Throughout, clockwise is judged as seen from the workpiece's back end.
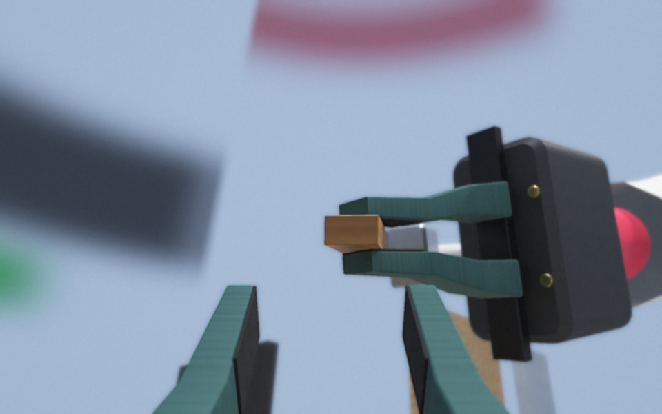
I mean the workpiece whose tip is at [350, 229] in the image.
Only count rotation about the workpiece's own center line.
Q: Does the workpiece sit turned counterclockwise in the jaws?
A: yes
